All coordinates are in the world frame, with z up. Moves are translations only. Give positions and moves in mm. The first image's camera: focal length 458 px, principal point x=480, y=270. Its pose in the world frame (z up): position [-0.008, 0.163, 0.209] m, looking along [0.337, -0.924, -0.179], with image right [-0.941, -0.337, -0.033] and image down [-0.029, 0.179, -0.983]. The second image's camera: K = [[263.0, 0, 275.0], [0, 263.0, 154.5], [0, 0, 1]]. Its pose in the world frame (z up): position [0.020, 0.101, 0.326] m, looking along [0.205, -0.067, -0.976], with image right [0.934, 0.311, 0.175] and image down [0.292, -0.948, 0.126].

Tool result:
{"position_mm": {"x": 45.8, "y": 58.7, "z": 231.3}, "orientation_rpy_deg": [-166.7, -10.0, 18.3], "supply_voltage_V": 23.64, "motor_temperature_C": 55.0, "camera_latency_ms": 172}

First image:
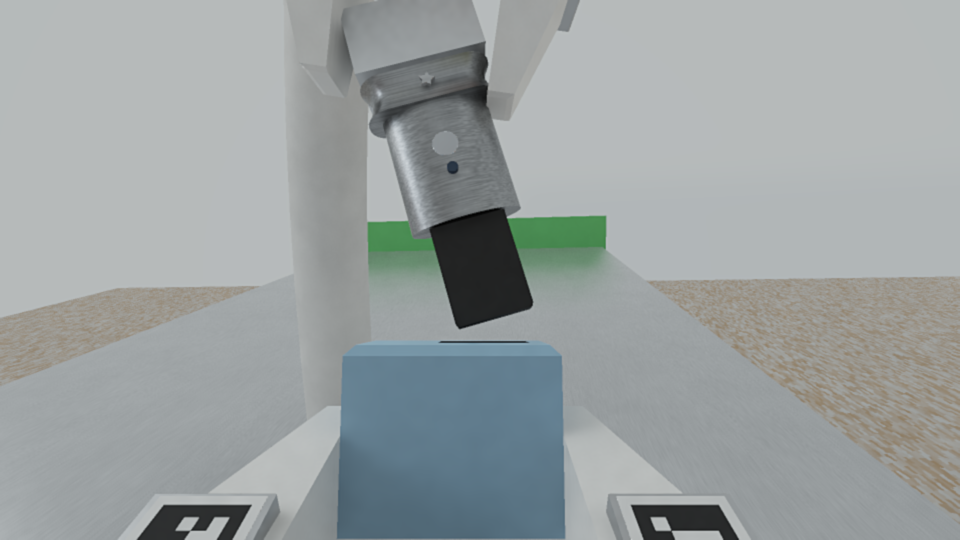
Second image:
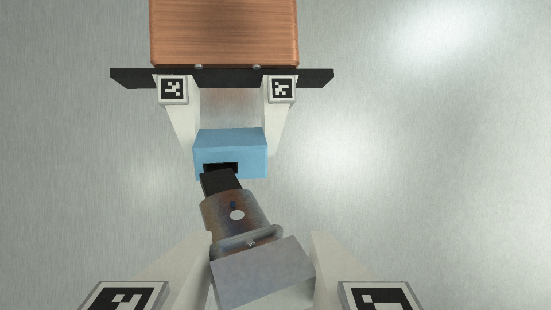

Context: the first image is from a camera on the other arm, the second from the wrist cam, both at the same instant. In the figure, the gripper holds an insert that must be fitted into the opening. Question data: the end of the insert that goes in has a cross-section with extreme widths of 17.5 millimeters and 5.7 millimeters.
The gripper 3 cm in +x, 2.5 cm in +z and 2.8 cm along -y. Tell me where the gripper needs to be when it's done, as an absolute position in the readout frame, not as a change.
{"x": 75.8, "y": 30.7, "z": 256.3}
